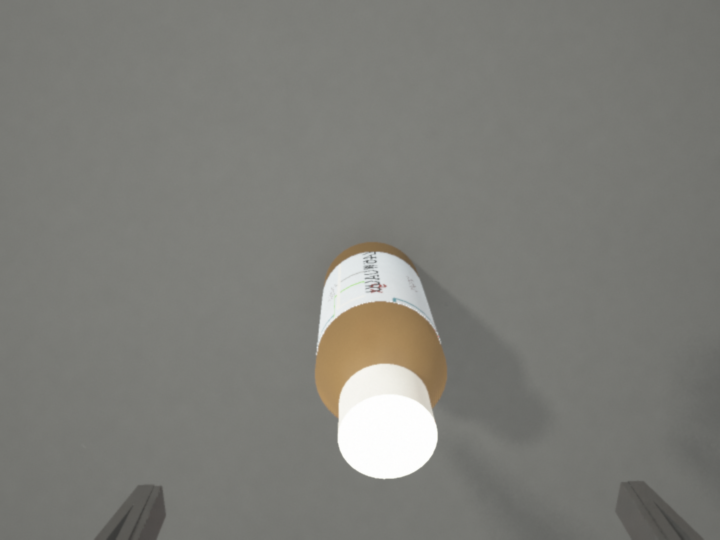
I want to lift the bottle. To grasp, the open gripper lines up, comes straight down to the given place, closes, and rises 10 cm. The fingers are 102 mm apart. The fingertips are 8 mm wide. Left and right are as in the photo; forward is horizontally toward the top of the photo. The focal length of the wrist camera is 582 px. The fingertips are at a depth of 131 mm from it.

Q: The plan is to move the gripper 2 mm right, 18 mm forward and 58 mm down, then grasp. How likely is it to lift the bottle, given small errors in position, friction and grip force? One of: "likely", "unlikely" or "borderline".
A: unlikely

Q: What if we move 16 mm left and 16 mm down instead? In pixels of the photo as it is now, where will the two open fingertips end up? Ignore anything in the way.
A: (117, 455) and (525, 452)

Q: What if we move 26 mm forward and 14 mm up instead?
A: (126, 440) and (669, 436)
